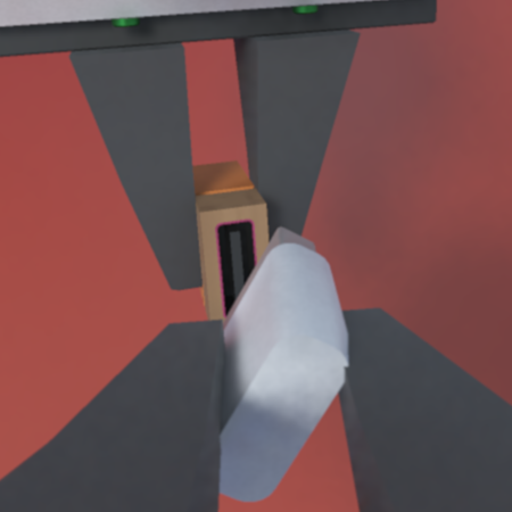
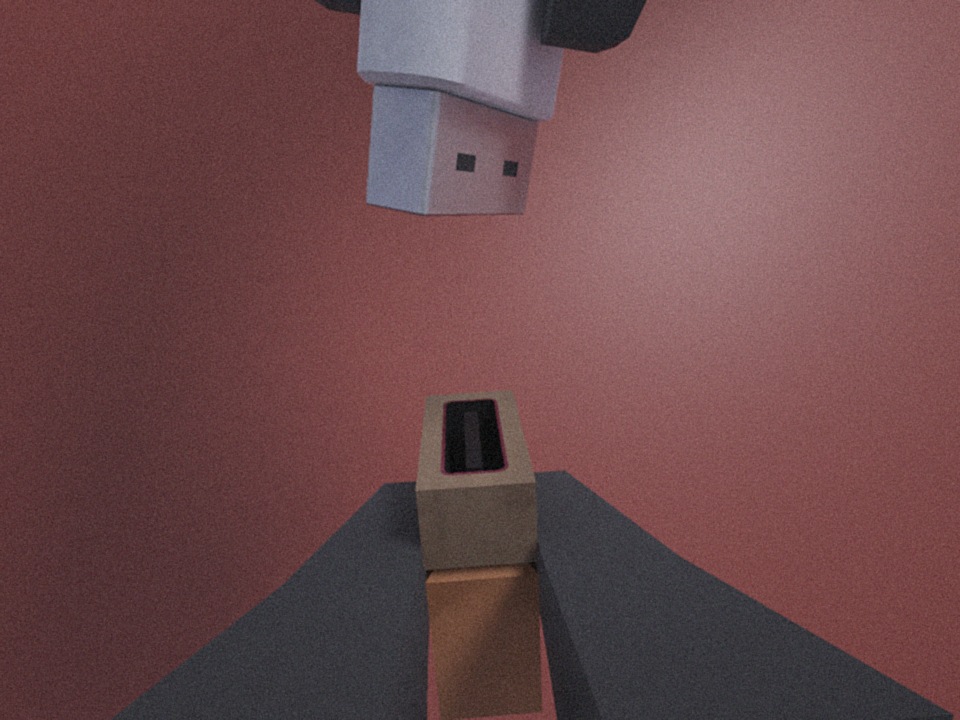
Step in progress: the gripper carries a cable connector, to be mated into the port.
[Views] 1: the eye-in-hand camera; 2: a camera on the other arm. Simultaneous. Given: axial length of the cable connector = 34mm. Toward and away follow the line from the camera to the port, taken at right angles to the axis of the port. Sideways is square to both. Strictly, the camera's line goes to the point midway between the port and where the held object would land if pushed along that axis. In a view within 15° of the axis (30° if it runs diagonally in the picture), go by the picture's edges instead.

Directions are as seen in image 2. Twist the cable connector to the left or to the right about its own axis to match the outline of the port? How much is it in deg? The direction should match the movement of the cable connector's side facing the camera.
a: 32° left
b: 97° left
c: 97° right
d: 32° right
d
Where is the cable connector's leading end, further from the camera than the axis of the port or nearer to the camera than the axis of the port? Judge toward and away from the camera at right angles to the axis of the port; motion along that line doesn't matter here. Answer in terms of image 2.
nearer
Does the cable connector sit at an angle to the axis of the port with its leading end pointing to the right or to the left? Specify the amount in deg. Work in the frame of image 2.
11° left
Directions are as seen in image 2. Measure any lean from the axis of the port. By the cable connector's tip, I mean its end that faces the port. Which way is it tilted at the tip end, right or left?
left
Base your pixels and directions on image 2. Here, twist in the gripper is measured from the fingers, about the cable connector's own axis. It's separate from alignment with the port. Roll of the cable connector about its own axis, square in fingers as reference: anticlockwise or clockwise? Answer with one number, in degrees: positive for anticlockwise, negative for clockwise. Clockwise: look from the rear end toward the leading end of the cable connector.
-32
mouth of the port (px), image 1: [238, 269]
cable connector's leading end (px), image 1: [267, 286]
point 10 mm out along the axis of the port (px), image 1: [247, 290]
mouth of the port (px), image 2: [472, 432]
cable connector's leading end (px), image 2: [454, 210]
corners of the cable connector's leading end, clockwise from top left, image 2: [362, 204], [475, 205], [526, 215], [424, 217]
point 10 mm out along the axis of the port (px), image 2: [467, 364]
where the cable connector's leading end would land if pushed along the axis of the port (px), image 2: [472, 471]
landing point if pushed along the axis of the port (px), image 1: [235, 223]
